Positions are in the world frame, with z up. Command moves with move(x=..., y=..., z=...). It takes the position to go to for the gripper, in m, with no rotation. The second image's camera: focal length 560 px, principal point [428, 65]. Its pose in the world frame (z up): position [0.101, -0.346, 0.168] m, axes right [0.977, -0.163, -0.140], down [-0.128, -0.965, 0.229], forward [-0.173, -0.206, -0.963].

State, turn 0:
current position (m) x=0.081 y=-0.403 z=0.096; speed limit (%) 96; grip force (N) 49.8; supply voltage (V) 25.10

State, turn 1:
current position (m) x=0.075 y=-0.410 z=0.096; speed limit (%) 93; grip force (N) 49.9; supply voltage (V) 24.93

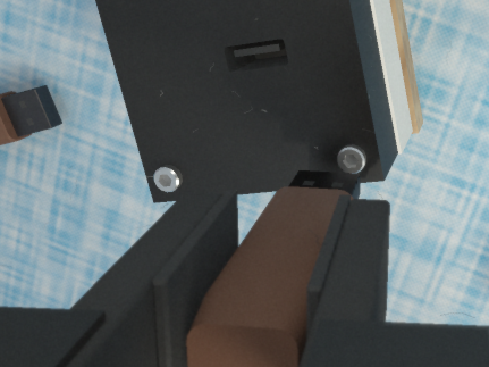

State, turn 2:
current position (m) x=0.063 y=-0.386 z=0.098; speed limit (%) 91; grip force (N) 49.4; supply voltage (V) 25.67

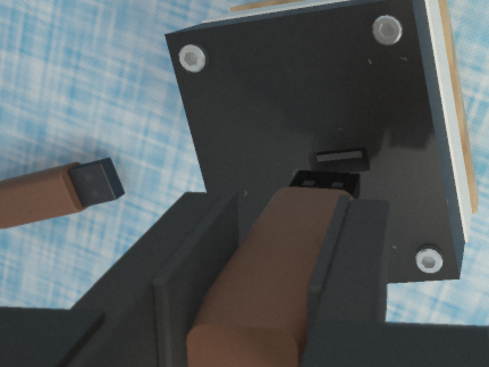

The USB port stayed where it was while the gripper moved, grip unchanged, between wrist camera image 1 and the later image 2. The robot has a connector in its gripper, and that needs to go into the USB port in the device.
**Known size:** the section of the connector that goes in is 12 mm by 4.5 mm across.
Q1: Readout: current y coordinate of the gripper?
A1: -0.386
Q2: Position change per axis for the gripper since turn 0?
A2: x=-0.018 y=0.017 z=0.002
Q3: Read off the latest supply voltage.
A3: 25.67 V
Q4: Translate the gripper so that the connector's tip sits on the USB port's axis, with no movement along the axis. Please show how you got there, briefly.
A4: Now at x=0.063 y=-0.386 z=0.098
Move by x=0.000 y=0.001 z=0.000
x: 0.063 + 0.000 = 0.063
y: -0.386 + 0.001 = -0.385
z: 0.098 + 0.000 = 0.098
Final answer: move(x=0.063, y=-0.385, z=0.098)
